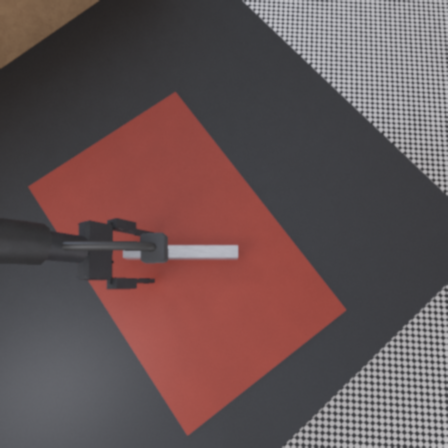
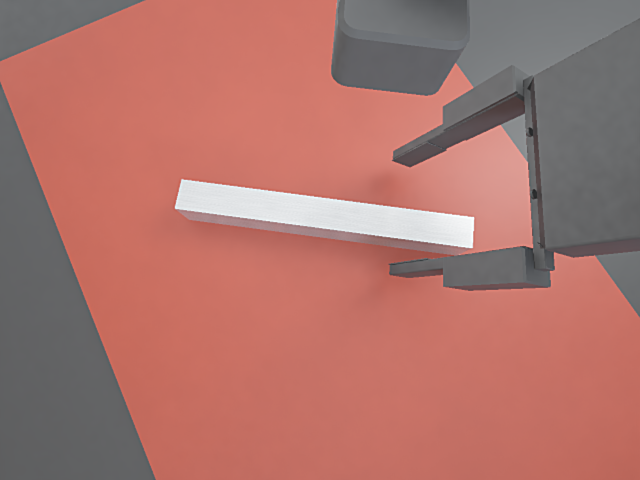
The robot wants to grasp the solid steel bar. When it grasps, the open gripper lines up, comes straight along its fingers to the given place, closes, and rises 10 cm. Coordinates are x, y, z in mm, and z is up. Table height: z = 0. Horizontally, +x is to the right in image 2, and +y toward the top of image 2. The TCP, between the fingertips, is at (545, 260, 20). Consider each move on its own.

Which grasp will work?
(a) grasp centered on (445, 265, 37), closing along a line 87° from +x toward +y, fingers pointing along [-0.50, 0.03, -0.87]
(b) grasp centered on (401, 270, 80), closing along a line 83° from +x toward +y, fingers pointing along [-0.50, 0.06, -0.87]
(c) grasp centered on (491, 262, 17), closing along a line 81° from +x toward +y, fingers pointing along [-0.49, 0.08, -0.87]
(c)
